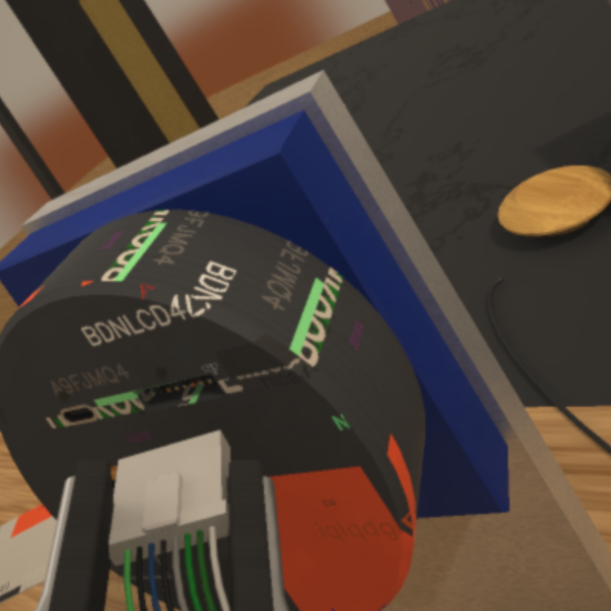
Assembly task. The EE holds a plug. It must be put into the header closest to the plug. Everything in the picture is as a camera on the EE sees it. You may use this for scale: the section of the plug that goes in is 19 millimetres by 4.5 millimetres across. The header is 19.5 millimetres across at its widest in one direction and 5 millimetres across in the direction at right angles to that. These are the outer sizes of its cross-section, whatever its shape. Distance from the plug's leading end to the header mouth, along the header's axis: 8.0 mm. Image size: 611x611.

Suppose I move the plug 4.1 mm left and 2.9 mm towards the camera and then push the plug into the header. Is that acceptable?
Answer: Not yet. Swing the plug's back end 20.3° left and 8.2° away from the camera, pivoting on its leading end. Roll it 12.0° counterclockwise, as seen from its back end. Then make that move, and push it straight in.
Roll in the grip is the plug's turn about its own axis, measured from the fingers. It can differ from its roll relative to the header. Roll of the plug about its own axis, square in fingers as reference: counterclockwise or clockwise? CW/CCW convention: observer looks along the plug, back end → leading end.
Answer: counterclockwise
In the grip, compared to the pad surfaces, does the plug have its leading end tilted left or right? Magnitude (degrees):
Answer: 0.0°
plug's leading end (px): (174,452)
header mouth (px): (177,393)
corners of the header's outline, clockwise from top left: (132,391), (211,373), (226,396), (146,412)
